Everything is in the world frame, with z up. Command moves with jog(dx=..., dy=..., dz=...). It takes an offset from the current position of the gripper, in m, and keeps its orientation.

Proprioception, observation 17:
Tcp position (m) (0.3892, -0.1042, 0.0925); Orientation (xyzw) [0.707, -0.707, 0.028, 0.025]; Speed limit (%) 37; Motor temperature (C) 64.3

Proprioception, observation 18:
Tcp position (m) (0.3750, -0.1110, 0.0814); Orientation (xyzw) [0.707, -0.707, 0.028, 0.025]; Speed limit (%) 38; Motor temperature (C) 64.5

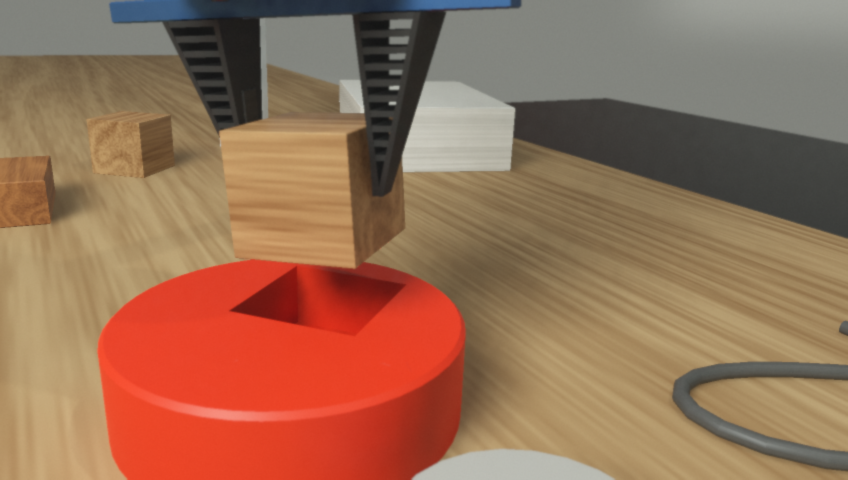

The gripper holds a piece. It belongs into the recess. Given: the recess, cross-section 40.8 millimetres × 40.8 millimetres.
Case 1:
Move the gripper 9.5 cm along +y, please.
jog(dx=0.0000, dy=0.0950, dz=0.0000)
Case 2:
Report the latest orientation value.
[0.707, -0.707, 0.028, 0.025]
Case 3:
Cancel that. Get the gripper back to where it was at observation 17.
jog(dx=0.0142, dy=0.0068, dz=0.0111)
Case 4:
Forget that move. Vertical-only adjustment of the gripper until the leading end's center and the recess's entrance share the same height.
jog(dx=0.0000, dy=0.0000, dz=-0.0182)
